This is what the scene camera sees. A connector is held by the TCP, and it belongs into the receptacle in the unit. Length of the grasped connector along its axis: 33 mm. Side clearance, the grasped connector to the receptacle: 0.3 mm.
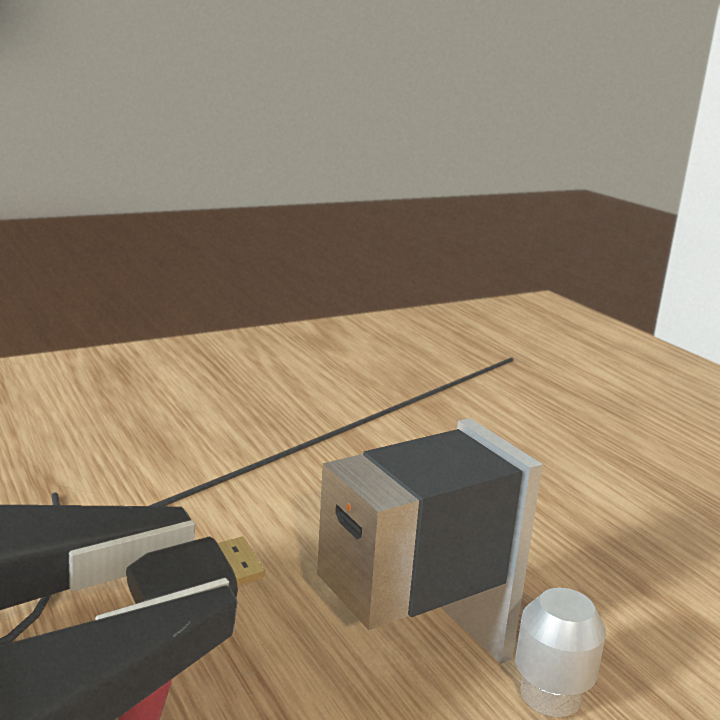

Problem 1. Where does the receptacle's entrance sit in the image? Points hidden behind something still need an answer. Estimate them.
[348, 523]
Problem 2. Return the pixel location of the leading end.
[253, 558]
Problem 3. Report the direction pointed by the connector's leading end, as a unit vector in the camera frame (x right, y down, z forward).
[0.85, -0.15, 0.51]
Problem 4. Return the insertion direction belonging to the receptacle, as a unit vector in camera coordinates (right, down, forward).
[0.85, -0.15, 0.51]
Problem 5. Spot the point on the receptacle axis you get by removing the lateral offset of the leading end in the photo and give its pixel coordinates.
[253, 549]
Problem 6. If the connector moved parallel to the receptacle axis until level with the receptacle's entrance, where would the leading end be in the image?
[347, 531]
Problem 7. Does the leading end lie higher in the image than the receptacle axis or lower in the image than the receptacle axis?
Lower
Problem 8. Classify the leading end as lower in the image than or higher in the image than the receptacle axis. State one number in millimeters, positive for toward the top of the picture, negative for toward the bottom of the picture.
-2
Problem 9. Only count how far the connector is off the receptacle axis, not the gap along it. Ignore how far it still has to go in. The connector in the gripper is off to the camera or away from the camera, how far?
Away from the camera, 2 mm.
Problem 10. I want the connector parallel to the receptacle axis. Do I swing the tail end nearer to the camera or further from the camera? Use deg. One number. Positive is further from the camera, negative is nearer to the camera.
0
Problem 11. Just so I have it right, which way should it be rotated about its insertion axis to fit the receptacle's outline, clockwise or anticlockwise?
Anticlockwise
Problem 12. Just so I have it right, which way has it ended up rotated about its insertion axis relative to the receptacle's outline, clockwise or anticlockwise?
Clockwise
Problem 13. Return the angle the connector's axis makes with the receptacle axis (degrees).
0 deg
